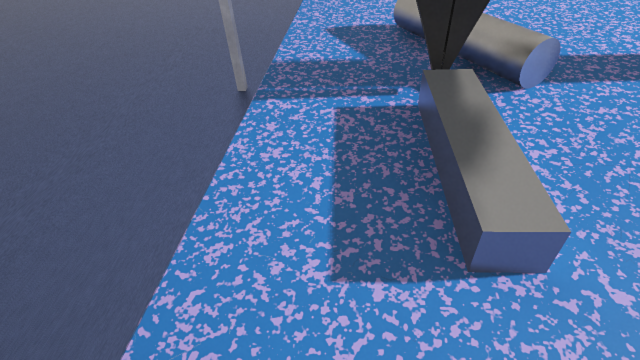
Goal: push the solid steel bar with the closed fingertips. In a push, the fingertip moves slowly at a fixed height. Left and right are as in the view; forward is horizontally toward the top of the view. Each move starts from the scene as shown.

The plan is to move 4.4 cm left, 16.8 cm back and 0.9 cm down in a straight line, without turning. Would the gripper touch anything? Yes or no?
Yes

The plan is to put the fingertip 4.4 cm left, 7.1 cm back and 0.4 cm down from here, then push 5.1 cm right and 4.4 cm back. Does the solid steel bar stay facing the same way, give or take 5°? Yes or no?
Yes

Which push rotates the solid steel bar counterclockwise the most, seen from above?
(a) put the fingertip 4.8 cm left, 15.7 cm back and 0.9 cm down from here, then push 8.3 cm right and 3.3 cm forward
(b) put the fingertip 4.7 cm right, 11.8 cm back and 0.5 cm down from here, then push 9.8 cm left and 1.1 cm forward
(a)

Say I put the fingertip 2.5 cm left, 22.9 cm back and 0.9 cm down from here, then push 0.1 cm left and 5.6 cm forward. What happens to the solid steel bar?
It slides along with almost no turn.

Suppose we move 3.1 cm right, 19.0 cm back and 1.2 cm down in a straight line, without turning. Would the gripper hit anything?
Yes.

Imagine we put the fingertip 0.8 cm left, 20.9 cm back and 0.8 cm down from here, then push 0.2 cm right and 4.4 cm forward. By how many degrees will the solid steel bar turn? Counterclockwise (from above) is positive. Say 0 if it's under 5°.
0

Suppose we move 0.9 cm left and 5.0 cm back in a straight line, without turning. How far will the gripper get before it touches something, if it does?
About 1.8 cm
